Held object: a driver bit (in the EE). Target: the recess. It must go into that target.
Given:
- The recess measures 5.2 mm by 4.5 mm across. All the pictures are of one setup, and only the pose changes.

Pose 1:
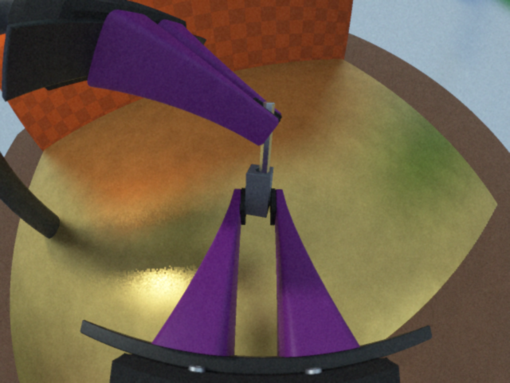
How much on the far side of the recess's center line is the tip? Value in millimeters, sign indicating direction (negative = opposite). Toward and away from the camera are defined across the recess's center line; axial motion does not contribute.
-2.1

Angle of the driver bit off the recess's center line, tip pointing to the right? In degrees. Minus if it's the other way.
0.0

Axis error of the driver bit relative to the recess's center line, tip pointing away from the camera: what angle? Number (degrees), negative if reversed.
0.0

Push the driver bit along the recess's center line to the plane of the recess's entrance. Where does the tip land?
[264, 171]

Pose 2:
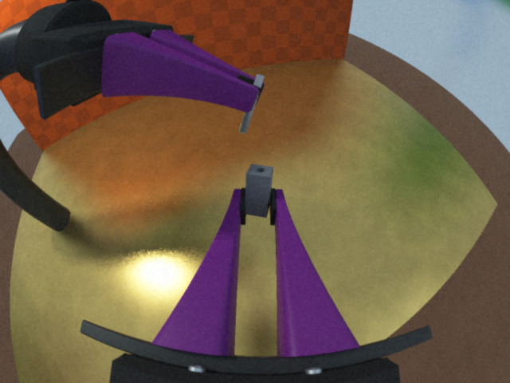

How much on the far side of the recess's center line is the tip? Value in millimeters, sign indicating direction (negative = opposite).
+18.8

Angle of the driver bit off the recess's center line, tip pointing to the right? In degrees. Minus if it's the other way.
-14.2

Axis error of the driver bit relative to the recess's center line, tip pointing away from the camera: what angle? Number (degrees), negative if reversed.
-8.1

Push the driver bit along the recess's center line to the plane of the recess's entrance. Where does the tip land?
[242, 153]

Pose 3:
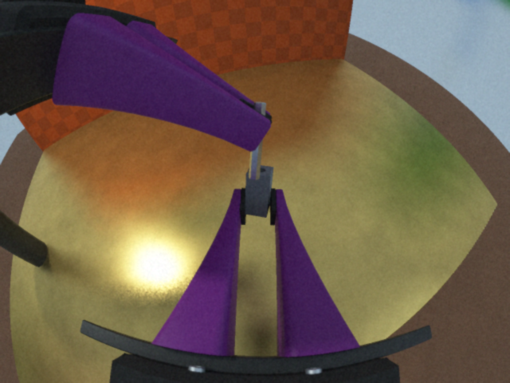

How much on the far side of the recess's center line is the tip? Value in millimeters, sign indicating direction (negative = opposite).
-10.5

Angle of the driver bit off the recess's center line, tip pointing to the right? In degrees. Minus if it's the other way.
-1.3

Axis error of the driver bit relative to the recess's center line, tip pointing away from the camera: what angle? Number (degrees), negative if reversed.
-1.7

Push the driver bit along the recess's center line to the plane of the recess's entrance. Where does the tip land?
[253, 180]

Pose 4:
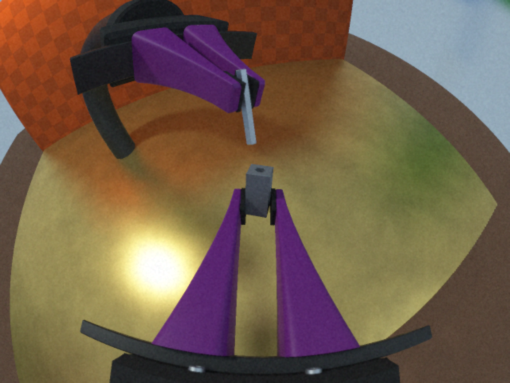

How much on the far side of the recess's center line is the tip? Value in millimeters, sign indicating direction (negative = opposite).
-2.6

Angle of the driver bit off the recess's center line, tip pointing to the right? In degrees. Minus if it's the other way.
+10.3

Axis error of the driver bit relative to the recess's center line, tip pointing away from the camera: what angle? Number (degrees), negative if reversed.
-2.9

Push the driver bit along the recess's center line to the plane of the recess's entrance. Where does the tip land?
[250, 171]

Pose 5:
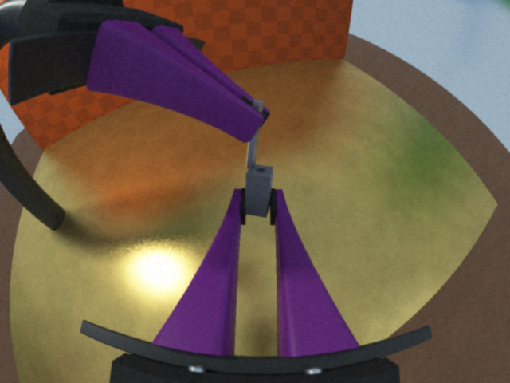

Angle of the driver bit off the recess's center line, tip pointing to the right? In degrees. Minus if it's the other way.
-3.6

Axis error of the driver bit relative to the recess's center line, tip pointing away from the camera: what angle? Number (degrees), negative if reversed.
+3.1

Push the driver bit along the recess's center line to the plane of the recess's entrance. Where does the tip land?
[250, 169]

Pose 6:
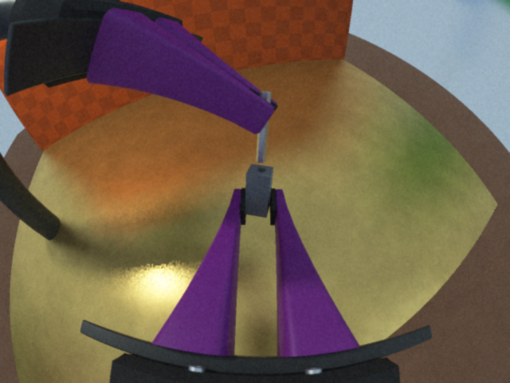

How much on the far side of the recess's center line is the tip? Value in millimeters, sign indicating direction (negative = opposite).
0.0

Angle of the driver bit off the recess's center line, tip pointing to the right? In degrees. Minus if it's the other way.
0.0

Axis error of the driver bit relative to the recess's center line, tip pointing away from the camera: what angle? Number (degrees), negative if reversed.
0.0

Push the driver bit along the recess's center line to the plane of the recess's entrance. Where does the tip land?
[260, 169]

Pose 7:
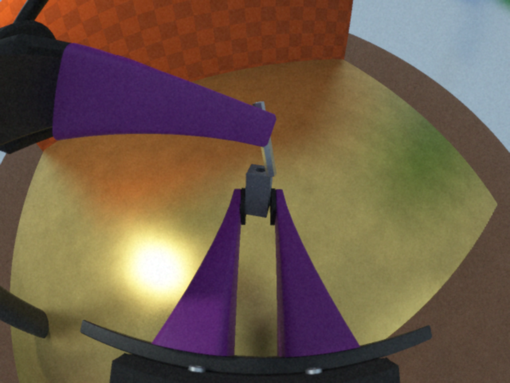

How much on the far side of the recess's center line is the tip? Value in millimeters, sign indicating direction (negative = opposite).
-7.5

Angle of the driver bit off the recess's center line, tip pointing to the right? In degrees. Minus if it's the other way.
+14.2

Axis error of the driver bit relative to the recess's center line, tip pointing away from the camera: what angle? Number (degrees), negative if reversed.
-5.6

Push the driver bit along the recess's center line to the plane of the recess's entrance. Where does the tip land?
[271, 178]

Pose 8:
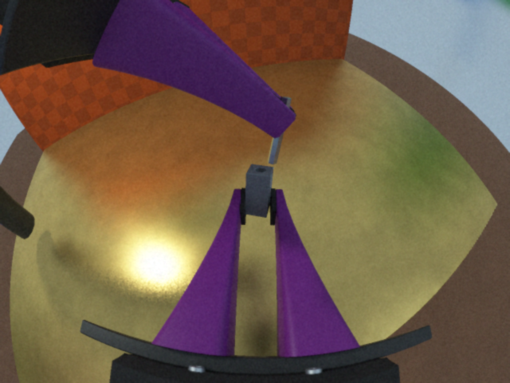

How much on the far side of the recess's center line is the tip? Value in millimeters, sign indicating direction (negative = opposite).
+3.0

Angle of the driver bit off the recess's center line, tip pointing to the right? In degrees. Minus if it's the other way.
-6.6

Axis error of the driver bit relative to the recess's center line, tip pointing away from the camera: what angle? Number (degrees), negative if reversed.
+1.8

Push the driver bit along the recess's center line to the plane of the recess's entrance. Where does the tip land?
[271, 167]
